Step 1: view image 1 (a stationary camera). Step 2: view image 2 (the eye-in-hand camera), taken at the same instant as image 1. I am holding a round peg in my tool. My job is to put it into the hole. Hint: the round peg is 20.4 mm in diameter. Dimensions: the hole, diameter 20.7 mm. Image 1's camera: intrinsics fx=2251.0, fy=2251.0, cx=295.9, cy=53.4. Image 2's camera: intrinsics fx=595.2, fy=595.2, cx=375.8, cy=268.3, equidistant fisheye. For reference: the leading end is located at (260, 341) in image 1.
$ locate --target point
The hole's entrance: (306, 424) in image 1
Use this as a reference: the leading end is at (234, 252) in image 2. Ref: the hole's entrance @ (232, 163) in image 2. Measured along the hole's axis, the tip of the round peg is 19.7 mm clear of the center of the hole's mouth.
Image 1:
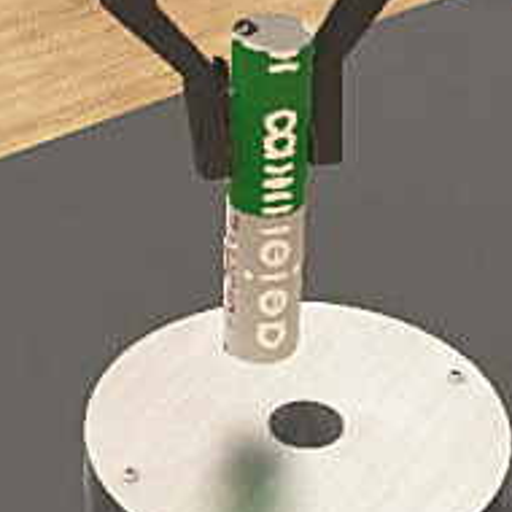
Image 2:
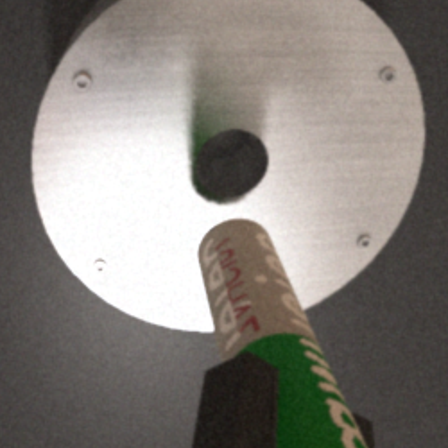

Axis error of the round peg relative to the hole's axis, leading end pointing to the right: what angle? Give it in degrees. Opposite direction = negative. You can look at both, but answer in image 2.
0
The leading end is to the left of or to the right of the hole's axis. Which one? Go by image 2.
left
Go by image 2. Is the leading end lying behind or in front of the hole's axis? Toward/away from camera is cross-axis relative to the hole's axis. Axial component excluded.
behind
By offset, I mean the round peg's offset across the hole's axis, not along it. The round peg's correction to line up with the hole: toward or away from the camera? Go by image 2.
Toward
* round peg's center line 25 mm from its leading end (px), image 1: (263, 263)
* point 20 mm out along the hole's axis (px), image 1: (309, 364)
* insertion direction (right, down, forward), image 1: [-0.04, 0.87, 0.49]
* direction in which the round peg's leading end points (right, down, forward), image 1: [-0.04, 0.87, 0.49]
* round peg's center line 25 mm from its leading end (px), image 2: (253, 309)
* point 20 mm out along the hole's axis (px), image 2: (245, 195)
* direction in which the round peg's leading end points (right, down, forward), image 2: [-0.36, -0.54, 0.76]
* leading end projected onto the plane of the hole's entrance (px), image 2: (223, 216)
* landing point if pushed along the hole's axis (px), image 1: (258, 399)
